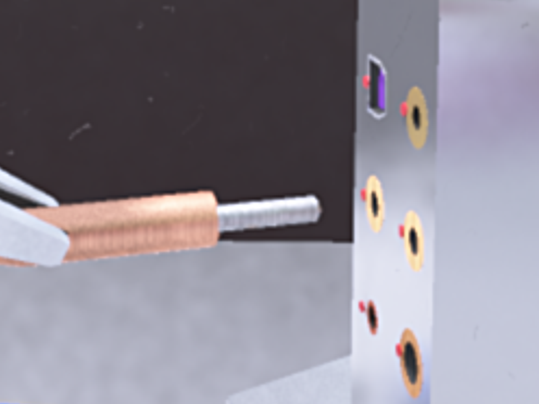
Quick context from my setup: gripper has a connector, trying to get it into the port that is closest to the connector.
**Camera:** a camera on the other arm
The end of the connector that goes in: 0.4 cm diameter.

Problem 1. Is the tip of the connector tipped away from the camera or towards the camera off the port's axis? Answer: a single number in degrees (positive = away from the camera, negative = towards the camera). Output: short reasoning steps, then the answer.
Tip at (317, 208)
30 mm back along its center line: (137, 226)
If it were straight, that would be at (136, 223)
The difference has a component of 1.3 px towards the camera
At about 1.06 px/mm, that's 1.3 / 1.06 = 1.2 mm
Its rear end leans asin(1.2 / 30) = 2° that way, so its tip points away from the camera
Answer: 2

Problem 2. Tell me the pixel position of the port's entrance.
(374, 204)

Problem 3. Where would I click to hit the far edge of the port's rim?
(370, 204)

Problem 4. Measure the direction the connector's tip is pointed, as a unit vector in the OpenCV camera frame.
[0.94, -0.02, 0.34]

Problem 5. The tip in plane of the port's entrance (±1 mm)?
No

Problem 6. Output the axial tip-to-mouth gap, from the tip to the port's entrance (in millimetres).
10.0 mm

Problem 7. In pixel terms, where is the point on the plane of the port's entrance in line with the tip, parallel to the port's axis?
(374, 203)
